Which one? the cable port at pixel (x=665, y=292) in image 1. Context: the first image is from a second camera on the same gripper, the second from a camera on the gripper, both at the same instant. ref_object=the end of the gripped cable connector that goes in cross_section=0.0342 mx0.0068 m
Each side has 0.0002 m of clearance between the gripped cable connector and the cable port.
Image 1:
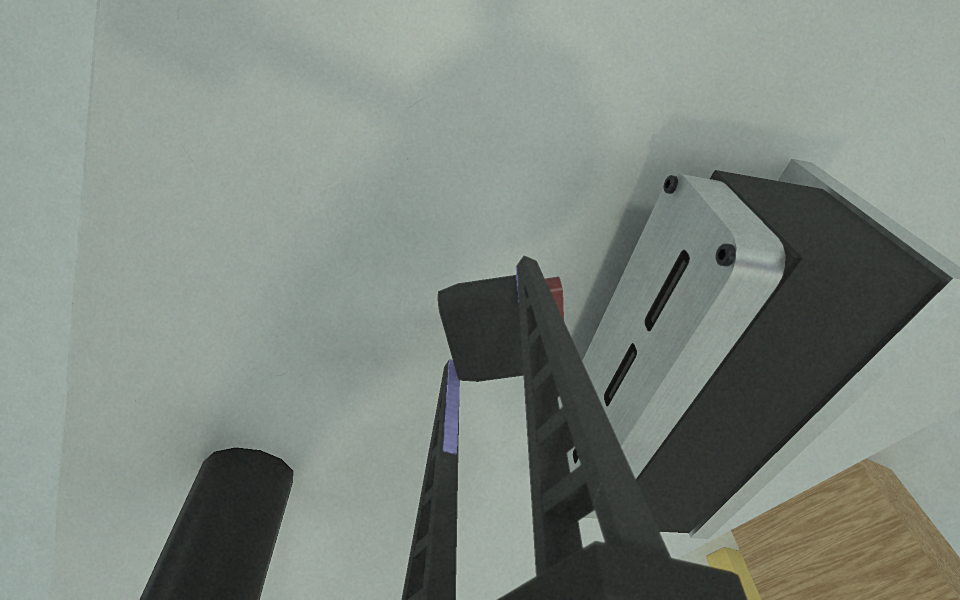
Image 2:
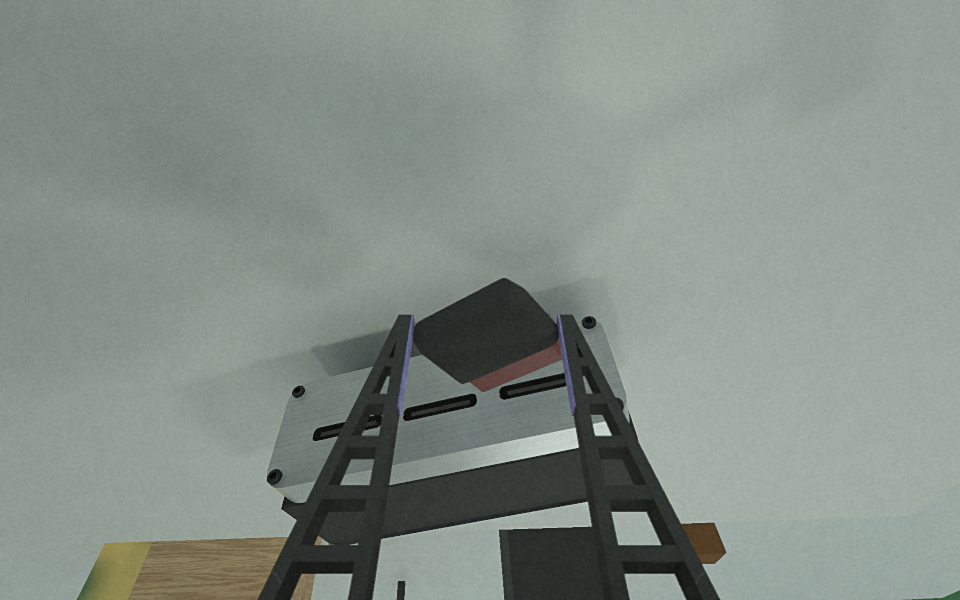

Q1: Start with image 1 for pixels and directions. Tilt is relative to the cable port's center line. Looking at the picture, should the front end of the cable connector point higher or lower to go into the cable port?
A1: lower
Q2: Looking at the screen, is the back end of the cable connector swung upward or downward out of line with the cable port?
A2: downward
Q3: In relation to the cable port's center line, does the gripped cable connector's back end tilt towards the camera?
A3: No
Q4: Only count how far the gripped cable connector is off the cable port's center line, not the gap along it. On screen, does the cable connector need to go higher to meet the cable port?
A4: Yes
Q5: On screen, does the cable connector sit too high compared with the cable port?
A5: No
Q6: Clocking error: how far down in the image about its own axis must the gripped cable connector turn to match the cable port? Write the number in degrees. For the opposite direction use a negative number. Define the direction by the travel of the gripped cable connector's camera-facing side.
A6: -3
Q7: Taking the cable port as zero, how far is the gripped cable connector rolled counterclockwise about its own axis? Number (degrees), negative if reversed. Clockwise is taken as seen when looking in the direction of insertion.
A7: -3
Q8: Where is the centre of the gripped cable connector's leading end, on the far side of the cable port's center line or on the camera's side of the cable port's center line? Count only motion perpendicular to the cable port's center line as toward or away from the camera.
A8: Camera's side
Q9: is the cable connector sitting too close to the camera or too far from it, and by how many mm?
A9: too close to the camera, 18 mm
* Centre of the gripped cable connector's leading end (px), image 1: [562, 322]
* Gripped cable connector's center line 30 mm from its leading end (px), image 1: [465, 336]
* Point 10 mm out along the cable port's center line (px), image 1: [639, 289]
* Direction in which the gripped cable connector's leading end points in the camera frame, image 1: [0.99, -0.14, -0.05]
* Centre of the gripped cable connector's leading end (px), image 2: [521, 368]
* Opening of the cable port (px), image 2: [538, 385]
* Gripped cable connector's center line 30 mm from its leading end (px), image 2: [468, 320]
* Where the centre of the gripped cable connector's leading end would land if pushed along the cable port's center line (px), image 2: [545, 432]
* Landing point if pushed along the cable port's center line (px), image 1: [689, 337]
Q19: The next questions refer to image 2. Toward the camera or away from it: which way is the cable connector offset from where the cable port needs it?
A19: Toward
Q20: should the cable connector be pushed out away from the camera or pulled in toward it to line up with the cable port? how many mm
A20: pushed out away from the camera, 22 mm
